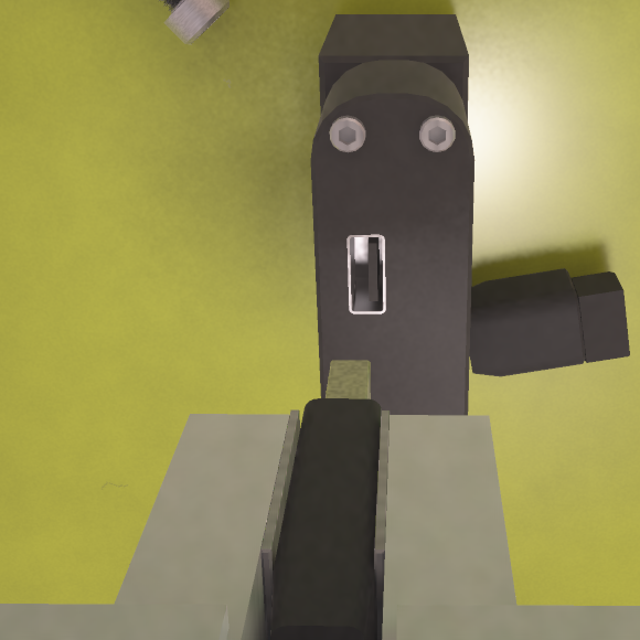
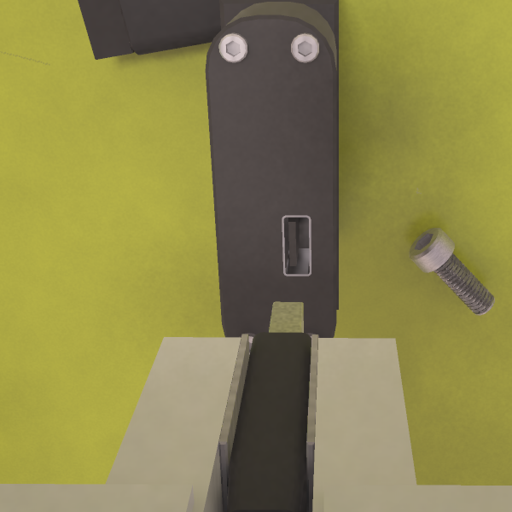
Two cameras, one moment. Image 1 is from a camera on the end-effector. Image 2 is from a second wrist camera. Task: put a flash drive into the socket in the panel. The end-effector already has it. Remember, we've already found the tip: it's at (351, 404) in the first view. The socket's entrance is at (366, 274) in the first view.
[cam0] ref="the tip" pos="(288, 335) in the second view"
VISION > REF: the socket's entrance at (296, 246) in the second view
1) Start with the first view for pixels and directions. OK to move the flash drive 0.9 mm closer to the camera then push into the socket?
Yes. It's already straight, so go ahead.
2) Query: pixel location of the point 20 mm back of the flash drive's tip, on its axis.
(339, 518)
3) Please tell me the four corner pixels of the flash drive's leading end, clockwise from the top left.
(330, 359), (370, 359), (370, 447), (333, 447)
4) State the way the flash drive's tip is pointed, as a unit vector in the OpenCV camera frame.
[-0.01, -0.36, 0.93]
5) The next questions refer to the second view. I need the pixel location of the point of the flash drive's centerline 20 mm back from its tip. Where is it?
(279, 425)
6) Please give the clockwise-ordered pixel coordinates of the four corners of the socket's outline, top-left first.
(283, 217), (308, 217), (309, 274), (285, 274)
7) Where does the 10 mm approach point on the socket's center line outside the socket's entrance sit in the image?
(294, 269)
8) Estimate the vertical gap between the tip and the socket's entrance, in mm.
33.4
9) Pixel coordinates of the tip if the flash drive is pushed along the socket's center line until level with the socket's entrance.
(299, 242)
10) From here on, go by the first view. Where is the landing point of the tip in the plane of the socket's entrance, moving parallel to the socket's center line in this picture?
(363, 280)
